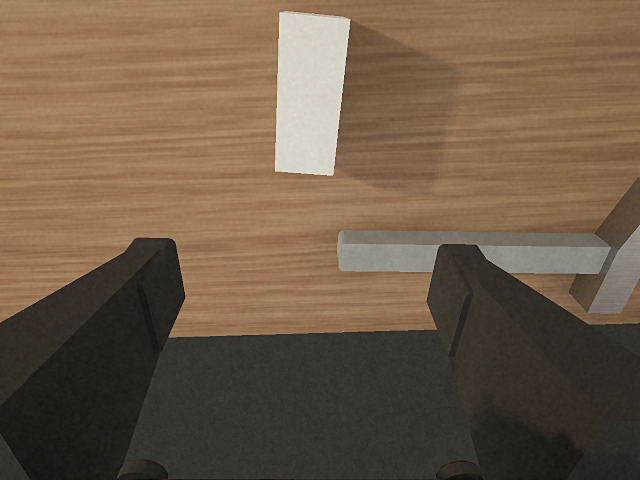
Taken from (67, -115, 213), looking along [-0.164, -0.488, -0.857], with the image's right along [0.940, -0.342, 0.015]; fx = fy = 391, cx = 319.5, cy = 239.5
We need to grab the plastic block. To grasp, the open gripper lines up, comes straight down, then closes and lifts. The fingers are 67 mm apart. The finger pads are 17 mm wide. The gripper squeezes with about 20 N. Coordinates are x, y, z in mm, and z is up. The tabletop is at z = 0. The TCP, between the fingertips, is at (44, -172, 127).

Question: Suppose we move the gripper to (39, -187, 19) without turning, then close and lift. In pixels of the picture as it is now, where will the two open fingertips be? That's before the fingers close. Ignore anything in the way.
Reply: (247, 175) and (374, 178)

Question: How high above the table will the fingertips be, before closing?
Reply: 19 mm

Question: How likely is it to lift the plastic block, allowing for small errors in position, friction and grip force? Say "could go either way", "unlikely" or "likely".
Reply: could go either way

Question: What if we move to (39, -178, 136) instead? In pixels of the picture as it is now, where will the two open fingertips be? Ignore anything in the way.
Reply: (166, 314) and (425, 318)

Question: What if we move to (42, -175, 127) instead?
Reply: (179, 282) and (425, 287)

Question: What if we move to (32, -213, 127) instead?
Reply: (215, 378) and (421, 380)

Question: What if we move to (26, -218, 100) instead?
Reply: (220, 332) and (391, 335)

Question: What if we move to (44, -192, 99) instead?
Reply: (234, 267) and (422, 270)

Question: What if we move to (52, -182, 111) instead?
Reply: (236, 257) and (449, 261)

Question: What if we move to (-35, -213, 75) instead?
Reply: (109, 321) and (253, 323)
